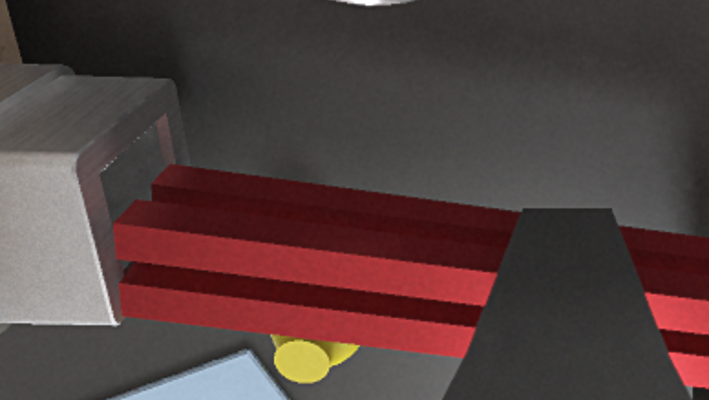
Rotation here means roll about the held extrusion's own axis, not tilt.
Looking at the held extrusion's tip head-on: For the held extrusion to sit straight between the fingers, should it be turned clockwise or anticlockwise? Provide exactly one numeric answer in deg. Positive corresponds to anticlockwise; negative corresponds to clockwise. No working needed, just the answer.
+11
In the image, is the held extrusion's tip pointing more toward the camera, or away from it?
Away
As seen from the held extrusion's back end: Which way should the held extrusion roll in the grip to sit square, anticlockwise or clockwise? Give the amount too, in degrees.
11 degrees clockwise
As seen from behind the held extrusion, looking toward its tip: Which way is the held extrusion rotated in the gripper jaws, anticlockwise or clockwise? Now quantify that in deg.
11 degrees anticlockwise
